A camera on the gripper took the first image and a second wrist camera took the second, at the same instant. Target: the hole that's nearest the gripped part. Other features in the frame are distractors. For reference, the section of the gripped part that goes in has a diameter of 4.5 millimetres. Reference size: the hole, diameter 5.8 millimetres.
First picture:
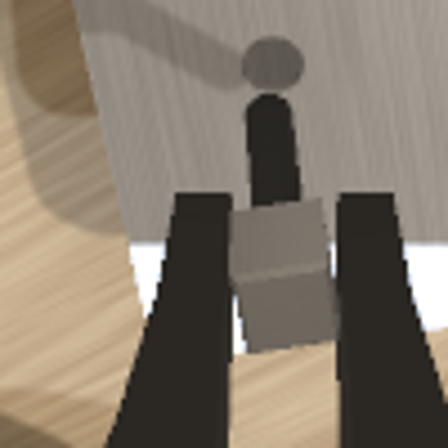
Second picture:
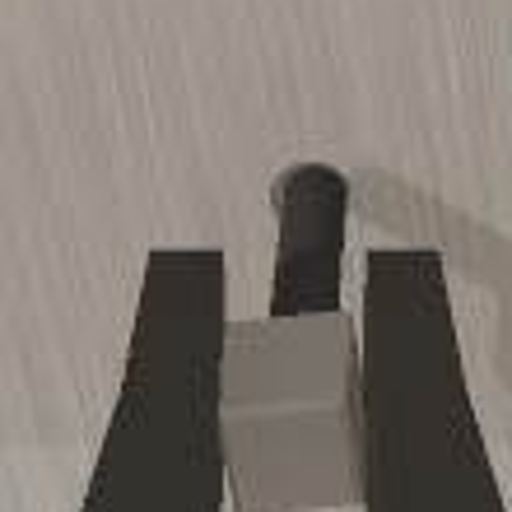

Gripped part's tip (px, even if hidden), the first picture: [268, 112]
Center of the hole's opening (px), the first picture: [272, 65]
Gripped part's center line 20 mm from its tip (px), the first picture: [279, 230]
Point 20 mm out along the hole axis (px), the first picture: [270, 177]
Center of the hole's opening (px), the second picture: [311, 198]
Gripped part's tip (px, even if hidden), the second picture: [316, 189]
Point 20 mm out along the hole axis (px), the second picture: [312, 356]
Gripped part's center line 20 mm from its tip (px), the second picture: [300, 350]
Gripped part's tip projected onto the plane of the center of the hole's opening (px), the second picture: [316, 163]
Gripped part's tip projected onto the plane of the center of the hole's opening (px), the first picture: [268, 92]
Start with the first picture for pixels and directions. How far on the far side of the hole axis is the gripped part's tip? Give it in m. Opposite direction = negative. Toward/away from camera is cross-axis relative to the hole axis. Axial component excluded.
+0.0029
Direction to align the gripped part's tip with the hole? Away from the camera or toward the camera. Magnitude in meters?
Toward, 0.0029 m
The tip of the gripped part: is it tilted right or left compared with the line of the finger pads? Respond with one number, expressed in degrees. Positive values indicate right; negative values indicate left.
-3
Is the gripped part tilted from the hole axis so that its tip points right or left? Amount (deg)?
Left, 3 degrees
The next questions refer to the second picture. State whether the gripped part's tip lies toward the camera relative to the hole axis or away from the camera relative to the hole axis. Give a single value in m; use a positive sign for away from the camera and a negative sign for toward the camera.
-0.0029
